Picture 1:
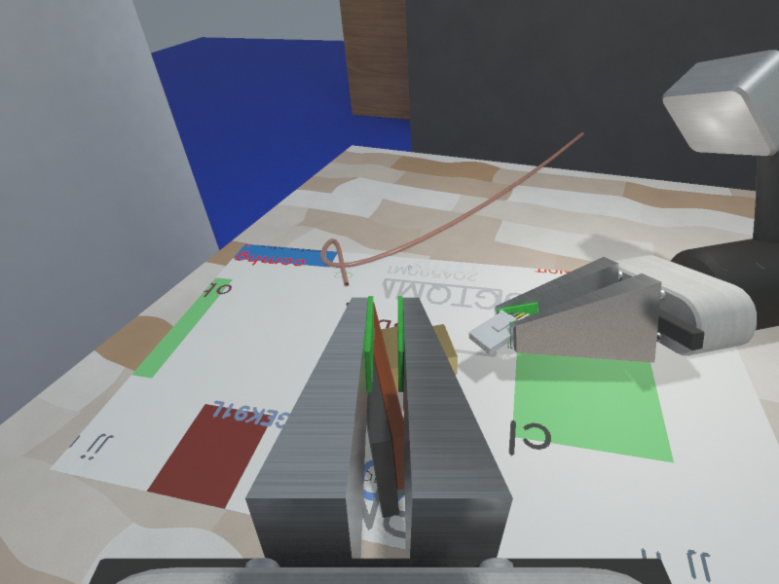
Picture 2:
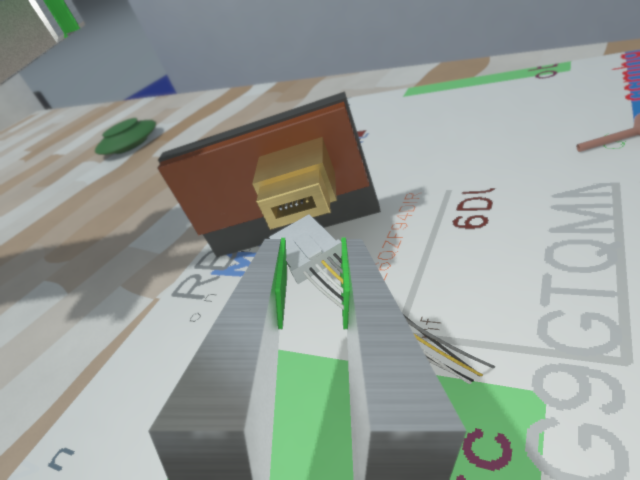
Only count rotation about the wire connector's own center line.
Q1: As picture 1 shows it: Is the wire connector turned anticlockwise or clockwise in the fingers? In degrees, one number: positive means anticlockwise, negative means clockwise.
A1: -22

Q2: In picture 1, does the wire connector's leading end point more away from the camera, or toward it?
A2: Toward

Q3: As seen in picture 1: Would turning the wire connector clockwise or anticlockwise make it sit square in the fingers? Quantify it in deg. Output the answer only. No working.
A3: Anticlockwise, 22 degrees
